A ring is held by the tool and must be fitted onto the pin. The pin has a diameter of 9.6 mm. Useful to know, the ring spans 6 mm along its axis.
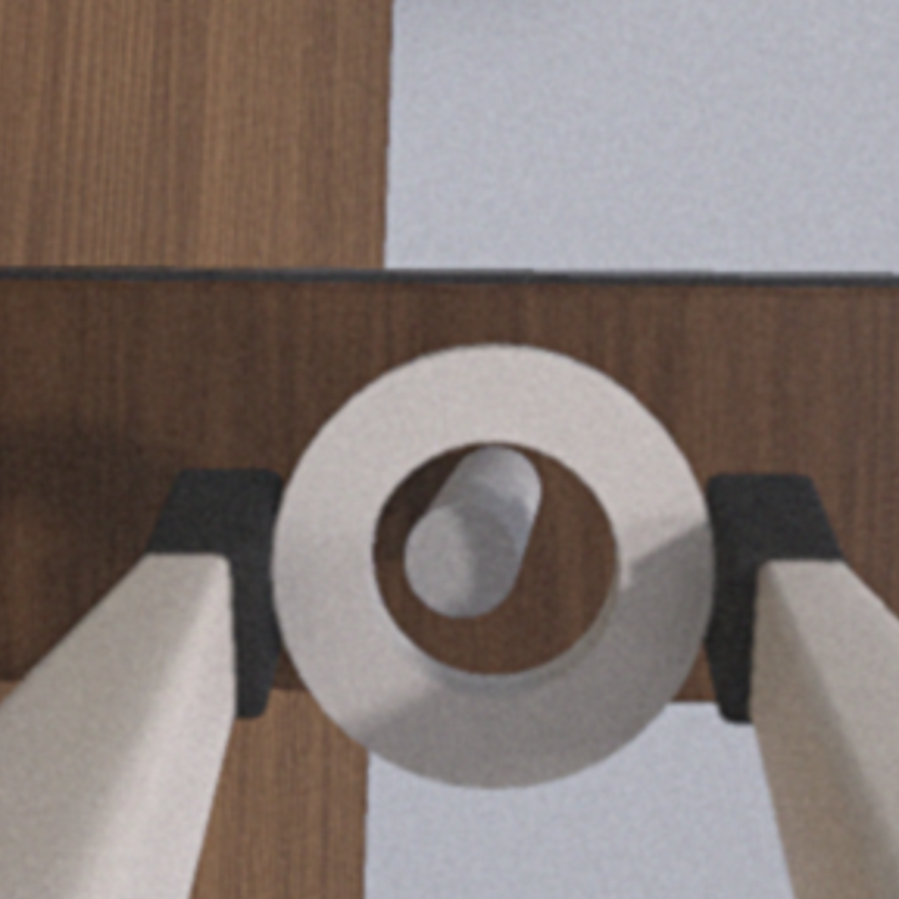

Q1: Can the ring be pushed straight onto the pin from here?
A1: Not yet. Tilt the ring's tail end 4° left, pivoting on its leading end. Then slide it straight on.
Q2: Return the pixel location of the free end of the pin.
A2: [461, 560]
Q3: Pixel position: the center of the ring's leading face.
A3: [493, 554]
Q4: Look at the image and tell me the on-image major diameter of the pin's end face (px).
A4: 114 px
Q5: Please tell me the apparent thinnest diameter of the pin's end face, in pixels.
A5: 111 px
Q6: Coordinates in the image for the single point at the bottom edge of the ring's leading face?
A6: [493, 763]
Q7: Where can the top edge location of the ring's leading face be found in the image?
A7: [493, 344]
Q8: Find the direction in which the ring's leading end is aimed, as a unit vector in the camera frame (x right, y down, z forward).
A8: [0.02, 0.00, 1.00]
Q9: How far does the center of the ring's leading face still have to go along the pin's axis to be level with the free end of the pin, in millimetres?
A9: Unclear when looking along the axis: roughly 0 to 10 mm. A look from the side would help.
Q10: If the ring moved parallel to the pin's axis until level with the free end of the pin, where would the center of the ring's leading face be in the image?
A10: [497, 542]
